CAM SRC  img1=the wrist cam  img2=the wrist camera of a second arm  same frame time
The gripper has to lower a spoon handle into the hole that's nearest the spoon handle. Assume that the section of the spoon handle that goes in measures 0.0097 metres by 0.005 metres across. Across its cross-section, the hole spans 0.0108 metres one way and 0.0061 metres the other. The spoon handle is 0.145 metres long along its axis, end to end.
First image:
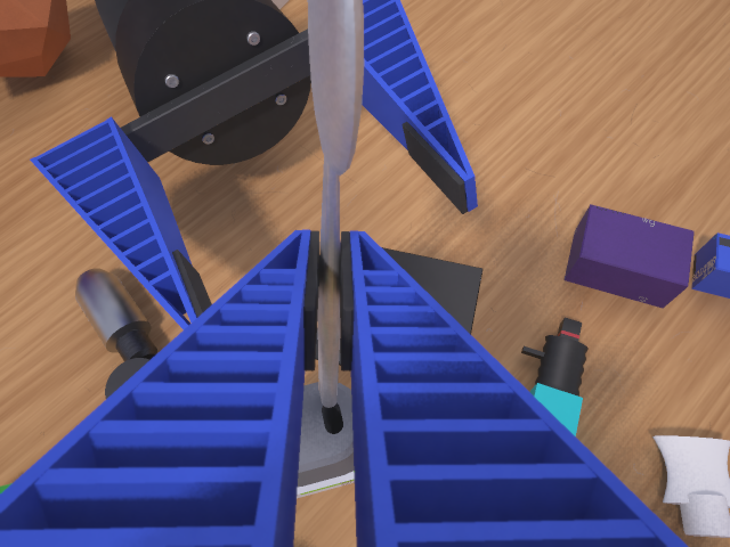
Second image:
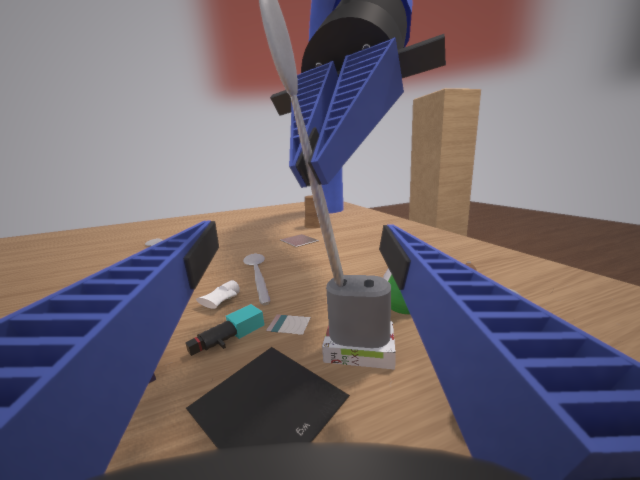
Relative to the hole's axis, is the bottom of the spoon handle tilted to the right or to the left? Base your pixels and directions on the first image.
Left
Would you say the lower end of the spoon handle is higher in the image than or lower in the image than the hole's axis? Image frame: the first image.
Higher
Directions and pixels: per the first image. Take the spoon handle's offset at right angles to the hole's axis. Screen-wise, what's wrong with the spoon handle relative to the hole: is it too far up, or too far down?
It's too far up on the screen.
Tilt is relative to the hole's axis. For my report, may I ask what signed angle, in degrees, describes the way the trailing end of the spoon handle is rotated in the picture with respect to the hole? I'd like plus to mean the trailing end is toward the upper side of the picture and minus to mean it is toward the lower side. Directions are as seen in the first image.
+10.4°
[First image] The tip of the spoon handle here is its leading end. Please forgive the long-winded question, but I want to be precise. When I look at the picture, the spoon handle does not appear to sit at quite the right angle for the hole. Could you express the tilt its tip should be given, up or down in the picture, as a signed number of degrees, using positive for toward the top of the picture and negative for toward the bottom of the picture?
+10.4°
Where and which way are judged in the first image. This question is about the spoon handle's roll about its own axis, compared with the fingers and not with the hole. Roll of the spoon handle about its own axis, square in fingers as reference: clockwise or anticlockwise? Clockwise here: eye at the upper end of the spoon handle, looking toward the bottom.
Anticlockwise
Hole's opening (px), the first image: [332, 417]
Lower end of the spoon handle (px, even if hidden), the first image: [327, 398]
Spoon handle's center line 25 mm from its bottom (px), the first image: [328, 363]
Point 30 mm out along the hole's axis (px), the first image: [321, 395]
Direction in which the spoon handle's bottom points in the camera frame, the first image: [-0.07, 0.60, 0.80]
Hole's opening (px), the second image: [341, 282]
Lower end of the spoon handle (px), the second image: [340, 284]
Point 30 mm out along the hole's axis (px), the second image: [339, 236]
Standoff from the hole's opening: 1.8 mm
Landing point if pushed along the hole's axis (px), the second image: [340, 286]
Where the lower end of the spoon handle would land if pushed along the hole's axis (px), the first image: [328, 399]
